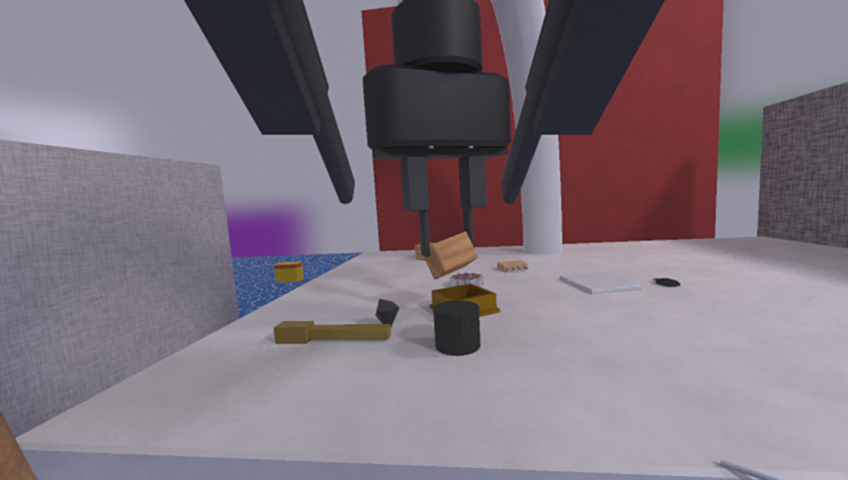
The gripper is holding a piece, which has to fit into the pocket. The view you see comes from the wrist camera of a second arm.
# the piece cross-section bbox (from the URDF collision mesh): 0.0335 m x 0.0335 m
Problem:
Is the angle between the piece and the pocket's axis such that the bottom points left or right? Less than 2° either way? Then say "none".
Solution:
right
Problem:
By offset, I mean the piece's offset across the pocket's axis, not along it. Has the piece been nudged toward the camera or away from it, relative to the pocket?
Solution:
Toward it
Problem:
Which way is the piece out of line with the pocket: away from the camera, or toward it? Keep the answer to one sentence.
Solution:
It is out of line toward the camera.
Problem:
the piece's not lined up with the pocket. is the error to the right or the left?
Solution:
to the left
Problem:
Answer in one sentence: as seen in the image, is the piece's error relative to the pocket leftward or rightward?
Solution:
Its error is leftward.
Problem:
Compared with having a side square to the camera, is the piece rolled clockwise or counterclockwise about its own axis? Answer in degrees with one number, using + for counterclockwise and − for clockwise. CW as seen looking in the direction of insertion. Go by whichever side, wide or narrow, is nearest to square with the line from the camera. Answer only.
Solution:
23
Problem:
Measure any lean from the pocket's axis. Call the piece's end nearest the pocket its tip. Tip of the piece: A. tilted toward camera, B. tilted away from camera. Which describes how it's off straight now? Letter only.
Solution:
A
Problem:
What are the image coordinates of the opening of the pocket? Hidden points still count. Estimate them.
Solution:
(462,291)
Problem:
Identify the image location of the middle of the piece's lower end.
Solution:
(455,269)
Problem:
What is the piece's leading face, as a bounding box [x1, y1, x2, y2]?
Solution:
[434, 257, 478, 280]
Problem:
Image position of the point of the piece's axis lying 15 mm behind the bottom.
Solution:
(448,253)
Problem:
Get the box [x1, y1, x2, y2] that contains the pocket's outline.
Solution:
[436, 284, 490, 300]
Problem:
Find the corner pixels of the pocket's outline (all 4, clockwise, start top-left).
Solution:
(436,290), (469,284), (490,293), (454,300)
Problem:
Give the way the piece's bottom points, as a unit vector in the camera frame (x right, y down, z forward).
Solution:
[0.42, 0.88, -0.20]
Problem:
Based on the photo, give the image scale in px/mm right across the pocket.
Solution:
1.1
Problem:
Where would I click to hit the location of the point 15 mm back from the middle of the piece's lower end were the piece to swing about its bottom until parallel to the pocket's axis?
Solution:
(455,251)
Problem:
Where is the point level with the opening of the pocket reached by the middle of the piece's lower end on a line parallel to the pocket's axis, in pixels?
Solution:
(457,295)
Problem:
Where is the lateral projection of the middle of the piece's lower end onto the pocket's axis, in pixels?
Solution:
(461,266)
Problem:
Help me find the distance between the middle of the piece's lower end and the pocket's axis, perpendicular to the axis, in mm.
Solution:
11.8
